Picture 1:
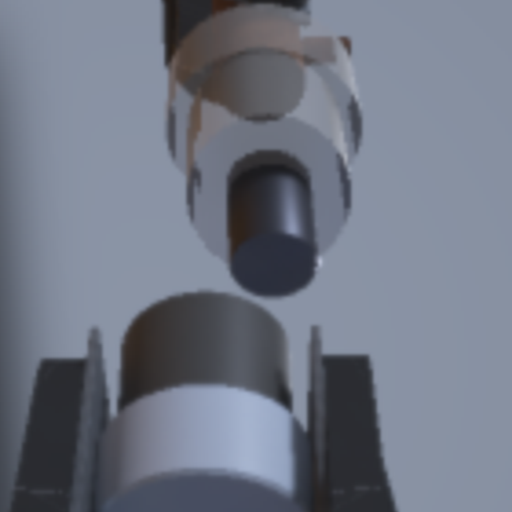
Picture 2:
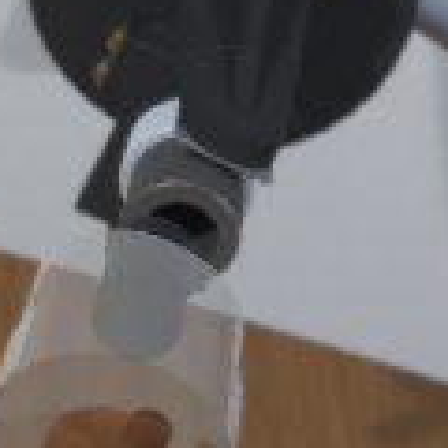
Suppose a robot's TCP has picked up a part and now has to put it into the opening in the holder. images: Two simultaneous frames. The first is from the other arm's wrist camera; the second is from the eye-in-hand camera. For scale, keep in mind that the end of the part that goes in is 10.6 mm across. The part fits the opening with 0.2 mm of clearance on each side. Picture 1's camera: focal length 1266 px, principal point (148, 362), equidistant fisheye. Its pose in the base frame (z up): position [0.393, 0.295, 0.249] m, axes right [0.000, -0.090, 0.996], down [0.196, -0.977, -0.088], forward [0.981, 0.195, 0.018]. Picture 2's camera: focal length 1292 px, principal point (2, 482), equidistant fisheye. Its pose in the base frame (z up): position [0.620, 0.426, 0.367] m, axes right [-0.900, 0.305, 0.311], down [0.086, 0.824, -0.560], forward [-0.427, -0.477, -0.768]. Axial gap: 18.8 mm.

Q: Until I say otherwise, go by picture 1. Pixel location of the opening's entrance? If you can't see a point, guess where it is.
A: (205, 350)
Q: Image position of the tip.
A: (274, 266)
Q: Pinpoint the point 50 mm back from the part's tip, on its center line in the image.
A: (257, 44)
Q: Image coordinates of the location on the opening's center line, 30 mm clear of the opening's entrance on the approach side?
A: (205, 170)
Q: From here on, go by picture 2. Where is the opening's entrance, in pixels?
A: (179, 235)
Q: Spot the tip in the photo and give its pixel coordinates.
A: (153, 250)
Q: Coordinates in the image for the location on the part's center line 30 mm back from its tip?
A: (118, 400)
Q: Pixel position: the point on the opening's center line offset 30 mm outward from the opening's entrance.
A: (158, 365)
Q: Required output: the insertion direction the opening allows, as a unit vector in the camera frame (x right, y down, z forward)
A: [0.19, -0.67, 0.71]
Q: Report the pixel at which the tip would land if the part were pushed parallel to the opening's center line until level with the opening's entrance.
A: (166, 176)
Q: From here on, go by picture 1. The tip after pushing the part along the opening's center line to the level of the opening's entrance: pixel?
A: (280, 385)
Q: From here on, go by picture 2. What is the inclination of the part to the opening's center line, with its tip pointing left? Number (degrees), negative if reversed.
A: -1
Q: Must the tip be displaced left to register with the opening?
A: No
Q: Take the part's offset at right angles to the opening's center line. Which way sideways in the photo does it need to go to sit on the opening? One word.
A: right
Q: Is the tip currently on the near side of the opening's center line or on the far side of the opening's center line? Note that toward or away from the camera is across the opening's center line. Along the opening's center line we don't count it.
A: Near side
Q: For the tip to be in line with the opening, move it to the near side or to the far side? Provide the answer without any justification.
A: Far side
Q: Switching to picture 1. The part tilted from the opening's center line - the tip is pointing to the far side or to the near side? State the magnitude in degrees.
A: Near side, 1 degree
